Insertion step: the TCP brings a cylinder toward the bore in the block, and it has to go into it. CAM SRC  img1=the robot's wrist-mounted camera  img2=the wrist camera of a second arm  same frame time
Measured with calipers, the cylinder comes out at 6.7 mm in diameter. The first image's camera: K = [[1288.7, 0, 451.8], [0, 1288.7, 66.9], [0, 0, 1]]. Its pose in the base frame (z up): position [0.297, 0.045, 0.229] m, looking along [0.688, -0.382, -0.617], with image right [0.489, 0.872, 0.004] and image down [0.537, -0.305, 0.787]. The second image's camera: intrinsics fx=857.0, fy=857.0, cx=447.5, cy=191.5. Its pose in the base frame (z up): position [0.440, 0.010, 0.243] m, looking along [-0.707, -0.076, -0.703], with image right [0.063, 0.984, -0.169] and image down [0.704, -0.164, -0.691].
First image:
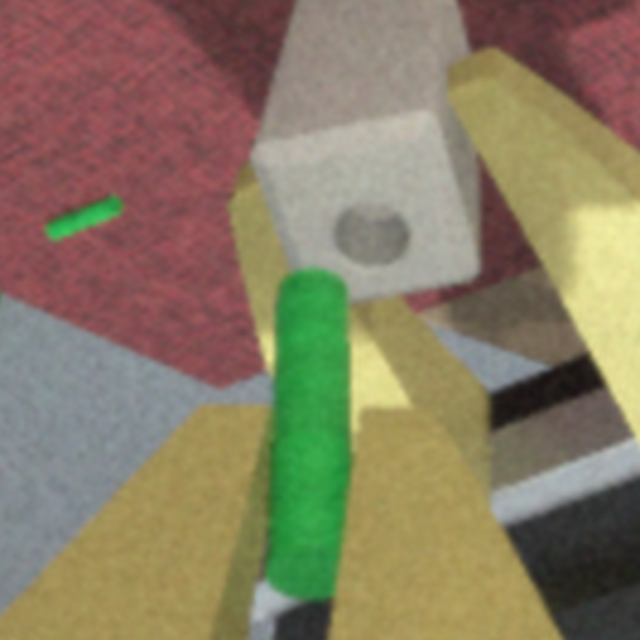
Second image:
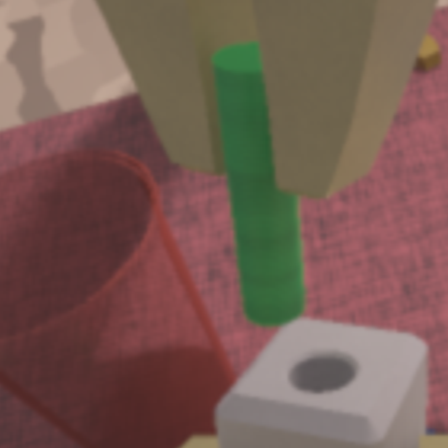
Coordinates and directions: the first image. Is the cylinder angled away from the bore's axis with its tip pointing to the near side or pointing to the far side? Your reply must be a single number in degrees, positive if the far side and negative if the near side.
-7.9
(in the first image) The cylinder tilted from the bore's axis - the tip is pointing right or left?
Left
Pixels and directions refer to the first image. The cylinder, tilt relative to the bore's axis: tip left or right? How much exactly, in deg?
6.6° left
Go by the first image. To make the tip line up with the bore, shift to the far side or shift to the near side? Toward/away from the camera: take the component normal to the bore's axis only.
Near side
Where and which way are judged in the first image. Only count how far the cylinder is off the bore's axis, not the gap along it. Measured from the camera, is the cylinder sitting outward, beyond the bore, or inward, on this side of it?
Outward
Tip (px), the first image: [312, 294]
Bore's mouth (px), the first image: [370, 239]
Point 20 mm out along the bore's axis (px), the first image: [355, 375]
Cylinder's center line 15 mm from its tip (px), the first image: [311, 424]
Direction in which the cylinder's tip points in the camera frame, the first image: [-0.08, -0.57, 0.82]
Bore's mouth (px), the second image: [321, 370]
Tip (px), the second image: [274, 306]
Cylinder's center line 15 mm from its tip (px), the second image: [263, 187]
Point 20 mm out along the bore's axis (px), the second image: [314, 201]
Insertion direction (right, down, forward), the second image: [-0.02, 0.93, 0.38]
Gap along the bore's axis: 0.7 cm
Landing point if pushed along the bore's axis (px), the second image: [278, 363]
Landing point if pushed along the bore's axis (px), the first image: [320, 250]
